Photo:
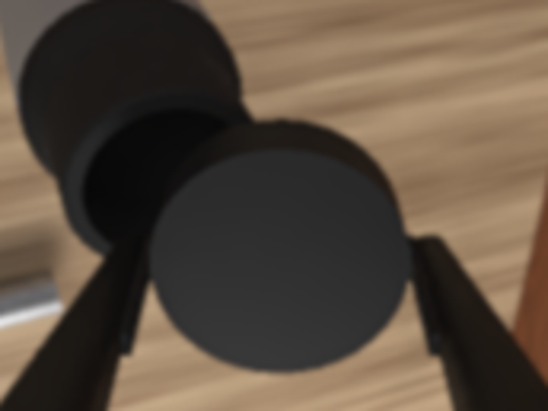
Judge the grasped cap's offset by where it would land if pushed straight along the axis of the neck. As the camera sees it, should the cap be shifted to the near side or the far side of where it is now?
the near side
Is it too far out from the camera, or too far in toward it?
Too far out from the camera, 11.2 mm.
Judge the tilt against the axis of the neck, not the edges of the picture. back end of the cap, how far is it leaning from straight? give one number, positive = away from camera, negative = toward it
-16°
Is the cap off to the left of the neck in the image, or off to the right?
It's off to the right.
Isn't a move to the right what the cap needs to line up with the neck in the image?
No
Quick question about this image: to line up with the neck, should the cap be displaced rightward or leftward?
It should be displaced leftward.
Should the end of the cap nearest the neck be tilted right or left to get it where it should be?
left
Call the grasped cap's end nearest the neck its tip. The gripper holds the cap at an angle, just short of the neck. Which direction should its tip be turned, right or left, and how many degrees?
Left, 15 degrees
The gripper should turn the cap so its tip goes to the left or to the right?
So the tip goes to the left.
